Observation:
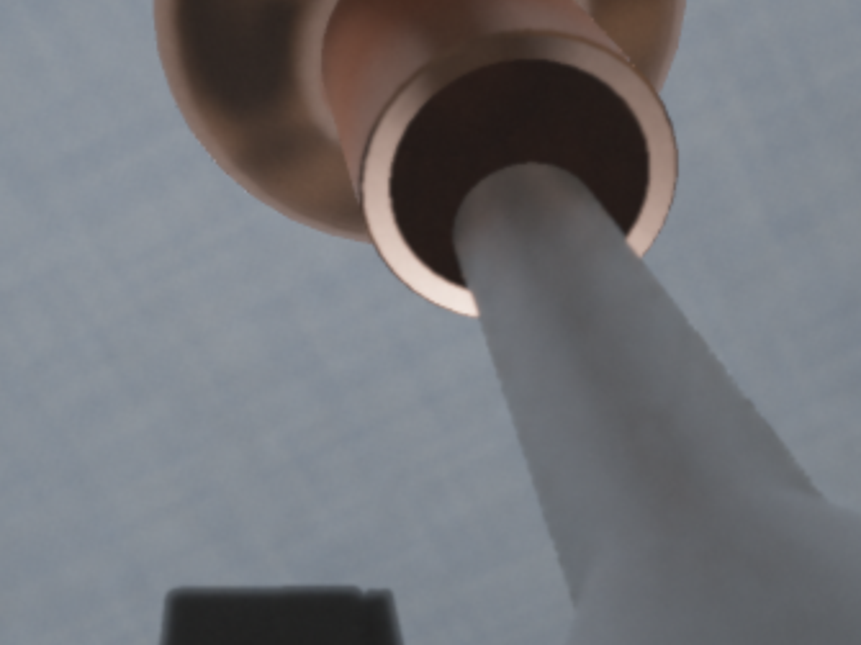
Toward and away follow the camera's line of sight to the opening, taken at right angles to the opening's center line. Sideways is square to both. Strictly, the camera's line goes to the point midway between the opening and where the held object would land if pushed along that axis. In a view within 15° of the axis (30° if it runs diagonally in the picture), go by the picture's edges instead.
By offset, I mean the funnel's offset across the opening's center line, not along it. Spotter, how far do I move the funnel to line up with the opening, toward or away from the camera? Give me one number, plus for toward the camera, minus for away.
+2 mm

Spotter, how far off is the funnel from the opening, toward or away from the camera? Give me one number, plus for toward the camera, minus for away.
-2 mm

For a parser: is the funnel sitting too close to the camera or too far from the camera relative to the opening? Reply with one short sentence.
It is too far from the camera.

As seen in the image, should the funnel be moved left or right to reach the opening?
Right
